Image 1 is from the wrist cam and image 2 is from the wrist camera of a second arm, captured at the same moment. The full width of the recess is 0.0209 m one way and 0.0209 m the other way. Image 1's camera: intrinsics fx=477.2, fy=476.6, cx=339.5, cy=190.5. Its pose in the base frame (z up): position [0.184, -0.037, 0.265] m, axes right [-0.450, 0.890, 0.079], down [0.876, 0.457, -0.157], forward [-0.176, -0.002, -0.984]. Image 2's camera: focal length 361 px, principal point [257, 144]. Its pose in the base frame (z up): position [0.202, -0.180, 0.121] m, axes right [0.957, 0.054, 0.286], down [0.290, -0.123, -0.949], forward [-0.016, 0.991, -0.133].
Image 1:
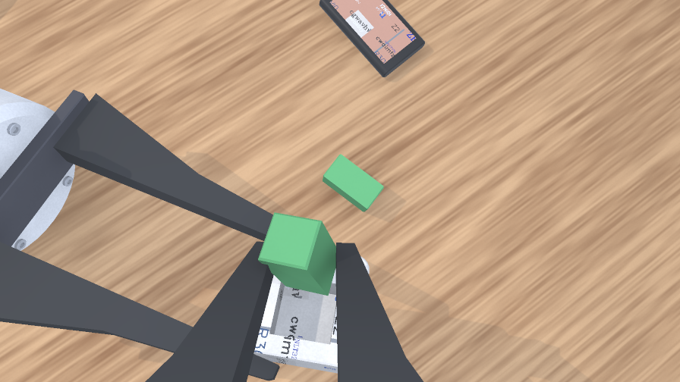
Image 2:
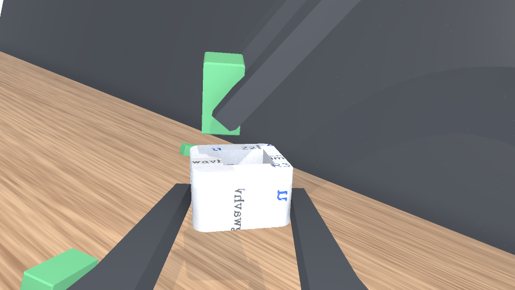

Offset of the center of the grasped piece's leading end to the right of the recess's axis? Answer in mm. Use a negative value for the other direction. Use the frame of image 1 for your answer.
2.4
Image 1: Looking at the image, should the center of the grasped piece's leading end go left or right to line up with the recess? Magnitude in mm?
left, 2.4 mm
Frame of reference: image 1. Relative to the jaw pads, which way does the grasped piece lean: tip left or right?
right
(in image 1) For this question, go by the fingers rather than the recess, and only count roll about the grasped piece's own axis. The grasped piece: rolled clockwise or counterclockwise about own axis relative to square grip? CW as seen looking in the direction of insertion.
clockwise
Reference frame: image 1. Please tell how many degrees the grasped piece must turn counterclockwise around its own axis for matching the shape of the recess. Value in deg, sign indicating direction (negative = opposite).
6
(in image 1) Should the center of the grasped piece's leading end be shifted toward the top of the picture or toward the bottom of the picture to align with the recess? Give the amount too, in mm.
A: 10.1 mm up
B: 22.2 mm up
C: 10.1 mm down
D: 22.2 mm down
C
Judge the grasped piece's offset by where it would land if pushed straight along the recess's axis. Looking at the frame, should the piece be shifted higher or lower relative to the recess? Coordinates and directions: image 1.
Lower
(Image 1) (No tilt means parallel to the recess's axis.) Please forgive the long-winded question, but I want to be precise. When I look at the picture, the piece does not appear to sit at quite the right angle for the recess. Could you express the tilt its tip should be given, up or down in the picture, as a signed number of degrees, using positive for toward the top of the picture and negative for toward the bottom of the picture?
+2°
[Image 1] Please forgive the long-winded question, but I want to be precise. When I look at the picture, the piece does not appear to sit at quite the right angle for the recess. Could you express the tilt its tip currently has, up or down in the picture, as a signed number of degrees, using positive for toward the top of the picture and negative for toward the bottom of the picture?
-2°
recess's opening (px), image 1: [305, 308]
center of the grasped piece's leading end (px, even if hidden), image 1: [313, 270]
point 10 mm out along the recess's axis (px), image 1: [305, 302]
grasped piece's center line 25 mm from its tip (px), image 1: [293, 244]
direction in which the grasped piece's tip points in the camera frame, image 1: [0.19, 0.45, 0.88]
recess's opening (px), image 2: [244, 156]
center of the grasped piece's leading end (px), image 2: [220, 127]
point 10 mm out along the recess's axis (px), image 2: [245, 133]
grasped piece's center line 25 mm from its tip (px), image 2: [223, 67]
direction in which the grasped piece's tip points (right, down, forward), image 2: [-0.10, 0.87, 0.48]
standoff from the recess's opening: 12.7 mm
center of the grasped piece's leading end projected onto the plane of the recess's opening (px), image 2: [220, 156]
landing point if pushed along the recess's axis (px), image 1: [313, 280]
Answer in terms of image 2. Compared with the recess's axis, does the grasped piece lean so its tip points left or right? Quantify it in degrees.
left, 3°
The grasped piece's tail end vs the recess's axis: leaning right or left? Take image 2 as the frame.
right
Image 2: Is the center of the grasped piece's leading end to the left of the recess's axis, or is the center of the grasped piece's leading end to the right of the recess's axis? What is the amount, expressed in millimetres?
left, 10.4 mm
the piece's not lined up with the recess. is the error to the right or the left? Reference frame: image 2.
to the left
